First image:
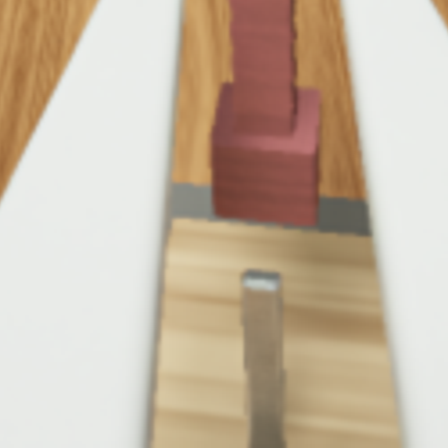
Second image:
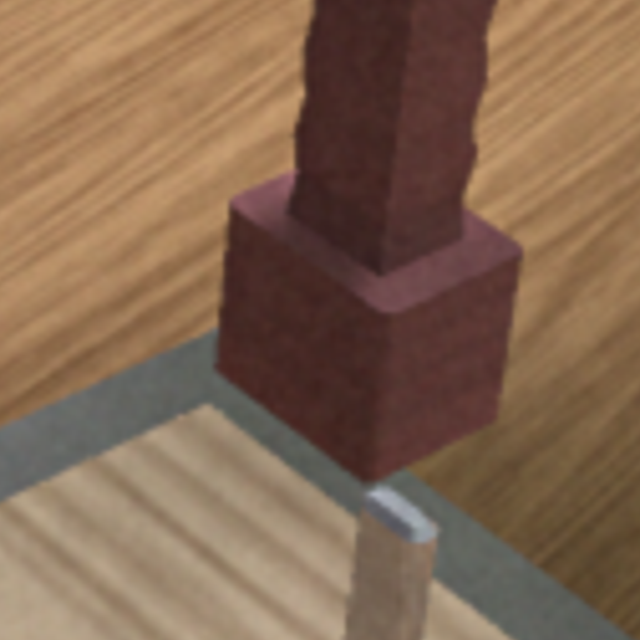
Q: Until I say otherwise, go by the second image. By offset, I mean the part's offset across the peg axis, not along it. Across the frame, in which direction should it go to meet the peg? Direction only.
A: right

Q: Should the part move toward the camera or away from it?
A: away

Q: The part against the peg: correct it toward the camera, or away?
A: away

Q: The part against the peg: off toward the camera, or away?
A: toward the camera
